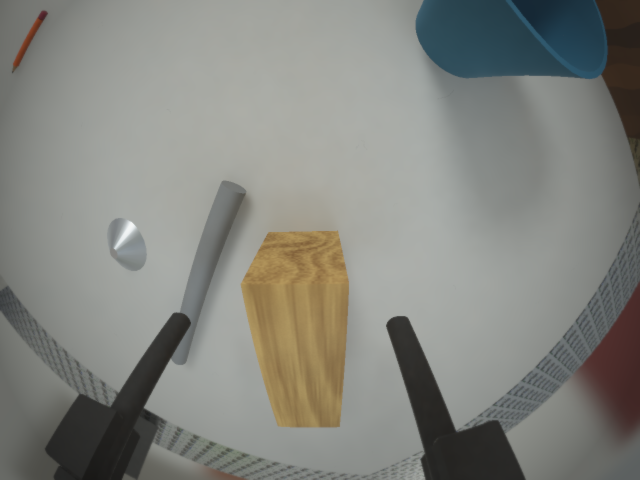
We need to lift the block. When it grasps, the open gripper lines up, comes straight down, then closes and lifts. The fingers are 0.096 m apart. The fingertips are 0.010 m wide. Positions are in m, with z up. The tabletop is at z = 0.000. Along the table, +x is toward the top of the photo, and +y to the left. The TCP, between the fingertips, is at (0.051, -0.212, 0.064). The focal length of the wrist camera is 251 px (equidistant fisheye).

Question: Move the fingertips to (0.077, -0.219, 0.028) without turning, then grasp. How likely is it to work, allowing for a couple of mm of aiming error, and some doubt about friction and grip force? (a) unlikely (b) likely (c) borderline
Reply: c

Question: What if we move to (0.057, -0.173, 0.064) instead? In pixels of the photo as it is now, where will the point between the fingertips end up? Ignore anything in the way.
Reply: (204, 310)

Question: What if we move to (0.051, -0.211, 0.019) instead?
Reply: (290, 277)
